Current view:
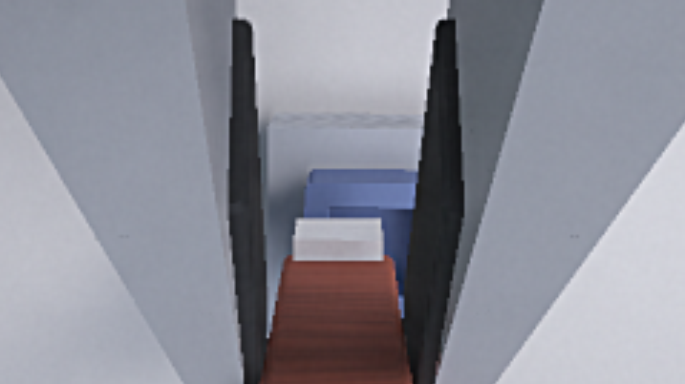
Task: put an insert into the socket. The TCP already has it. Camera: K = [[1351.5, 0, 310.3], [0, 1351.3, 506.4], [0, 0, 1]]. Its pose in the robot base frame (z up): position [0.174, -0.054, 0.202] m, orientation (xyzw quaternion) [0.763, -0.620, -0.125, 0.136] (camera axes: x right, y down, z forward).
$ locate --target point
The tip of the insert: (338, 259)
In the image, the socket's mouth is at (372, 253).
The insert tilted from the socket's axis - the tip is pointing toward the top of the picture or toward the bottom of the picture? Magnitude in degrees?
1° up
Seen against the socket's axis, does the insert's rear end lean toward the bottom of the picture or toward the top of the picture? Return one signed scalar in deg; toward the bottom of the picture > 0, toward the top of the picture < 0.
1
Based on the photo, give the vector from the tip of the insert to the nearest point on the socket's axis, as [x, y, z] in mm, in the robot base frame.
[-0.3, -4.4, 0.0]
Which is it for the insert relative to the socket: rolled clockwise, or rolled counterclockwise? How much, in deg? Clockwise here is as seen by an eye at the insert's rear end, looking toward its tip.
0°
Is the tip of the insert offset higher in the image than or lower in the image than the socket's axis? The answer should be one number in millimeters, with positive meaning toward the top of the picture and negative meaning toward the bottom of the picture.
1.2
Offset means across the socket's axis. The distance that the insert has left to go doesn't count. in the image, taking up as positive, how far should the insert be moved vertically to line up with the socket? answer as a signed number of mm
-1.2 mm
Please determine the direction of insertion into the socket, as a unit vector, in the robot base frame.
[0.00, 0.00, -1.00]
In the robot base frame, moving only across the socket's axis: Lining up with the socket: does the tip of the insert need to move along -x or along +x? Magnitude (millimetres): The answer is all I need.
0.3 mm -x
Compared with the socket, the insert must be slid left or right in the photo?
Right
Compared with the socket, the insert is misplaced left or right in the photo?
Left
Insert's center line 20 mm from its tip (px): (337, 301)
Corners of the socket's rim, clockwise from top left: (329, 208), (418, 209), (414, 297), (328, 295)
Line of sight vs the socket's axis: 11°
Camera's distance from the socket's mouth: 17.1 cm
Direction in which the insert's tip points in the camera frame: [0.02, -0.39, 0.92]
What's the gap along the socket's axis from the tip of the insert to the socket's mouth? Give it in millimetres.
Unclear from nearly end-on: probably 0 to 17 mm. A side view would settle it.
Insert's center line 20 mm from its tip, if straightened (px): (337, 297)
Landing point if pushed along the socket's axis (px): (338, 243)
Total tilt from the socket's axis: 1°
